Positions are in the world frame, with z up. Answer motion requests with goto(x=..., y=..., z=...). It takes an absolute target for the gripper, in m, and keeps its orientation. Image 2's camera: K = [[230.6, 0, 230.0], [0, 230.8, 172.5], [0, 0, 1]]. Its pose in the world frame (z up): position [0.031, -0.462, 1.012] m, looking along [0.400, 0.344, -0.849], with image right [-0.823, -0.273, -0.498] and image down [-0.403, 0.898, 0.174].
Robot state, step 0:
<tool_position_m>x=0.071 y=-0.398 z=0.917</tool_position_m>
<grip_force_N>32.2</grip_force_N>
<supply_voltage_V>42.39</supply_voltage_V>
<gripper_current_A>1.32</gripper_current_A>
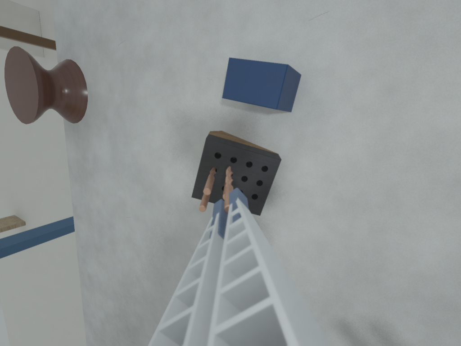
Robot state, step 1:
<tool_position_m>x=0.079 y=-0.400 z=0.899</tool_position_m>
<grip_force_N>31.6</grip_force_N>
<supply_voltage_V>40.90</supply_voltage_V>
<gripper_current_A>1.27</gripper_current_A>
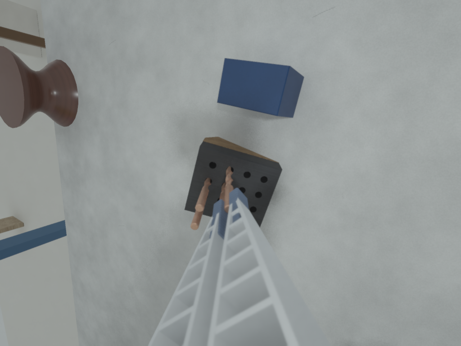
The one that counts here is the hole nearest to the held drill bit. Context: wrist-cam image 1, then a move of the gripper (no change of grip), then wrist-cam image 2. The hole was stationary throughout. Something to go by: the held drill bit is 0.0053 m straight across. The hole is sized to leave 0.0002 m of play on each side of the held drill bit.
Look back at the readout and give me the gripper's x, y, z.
x=0.079 y=-0.400 z=0.899
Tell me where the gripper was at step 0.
x=0.071 y=-0.398 z=0.917
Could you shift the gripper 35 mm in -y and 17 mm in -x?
goto(x=0.062, y=-0.435, z=0.899)
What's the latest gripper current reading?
1.27 A
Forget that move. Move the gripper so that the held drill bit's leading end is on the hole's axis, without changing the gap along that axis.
goto(x=0.079, y=-0.400, z=0.899)
